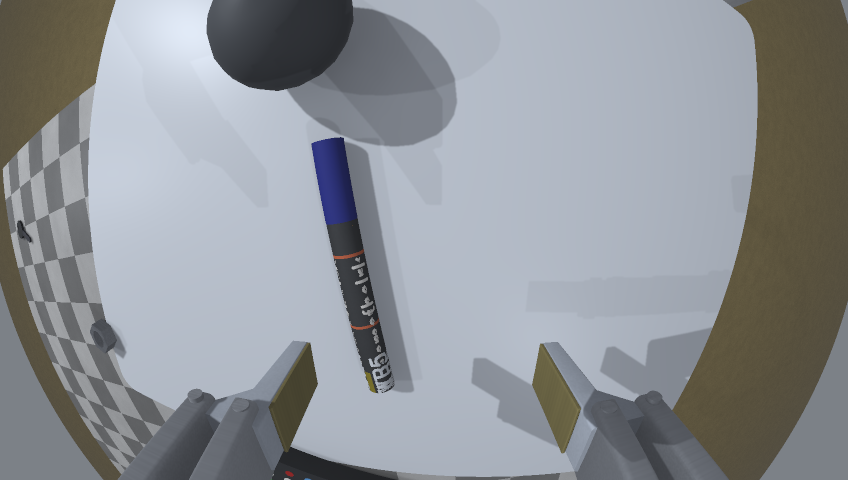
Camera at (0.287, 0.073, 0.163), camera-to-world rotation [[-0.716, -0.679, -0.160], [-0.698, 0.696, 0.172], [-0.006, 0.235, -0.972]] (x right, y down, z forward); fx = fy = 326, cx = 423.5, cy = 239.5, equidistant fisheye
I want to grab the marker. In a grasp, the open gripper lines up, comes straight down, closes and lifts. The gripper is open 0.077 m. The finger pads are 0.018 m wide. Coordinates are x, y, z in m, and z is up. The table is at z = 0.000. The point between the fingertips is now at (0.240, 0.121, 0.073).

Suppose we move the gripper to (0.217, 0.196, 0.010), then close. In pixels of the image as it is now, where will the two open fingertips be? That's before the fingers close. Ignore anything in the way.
(308, 392) and (431, 399)

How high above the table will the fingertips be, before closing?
0.010 m

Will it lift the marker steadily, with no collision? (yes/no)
no

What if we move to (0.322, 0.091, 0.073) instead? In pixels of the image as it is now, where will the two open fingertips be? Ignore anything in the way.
(195, 139) and (430, 119)
